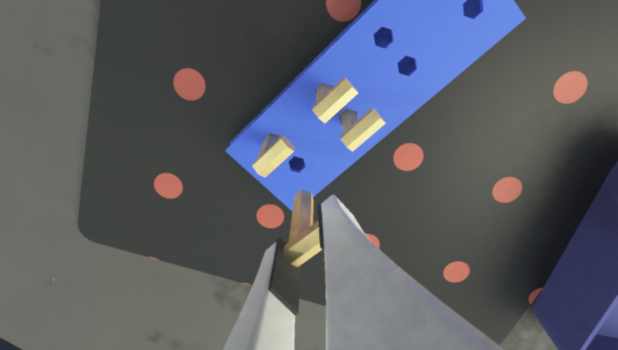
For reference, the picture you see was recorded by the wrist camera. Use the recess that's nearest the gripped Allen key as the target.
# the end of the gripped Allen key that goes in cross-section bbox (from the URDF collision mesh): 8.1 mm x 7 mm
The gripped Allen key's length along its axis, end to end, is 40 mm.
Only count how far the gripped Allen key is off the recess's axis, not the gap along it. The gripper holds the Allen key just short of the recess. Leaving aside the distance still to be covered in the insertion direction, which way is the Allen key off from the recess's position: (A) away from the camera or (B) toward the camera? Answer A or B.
A

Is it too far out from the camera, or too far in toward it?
Too far out from the camera, 1.6 mm.

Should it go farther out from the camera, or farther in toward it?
Farther in toward the camera, 1.6 mm.

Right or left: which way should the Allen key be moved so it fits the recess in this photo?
left
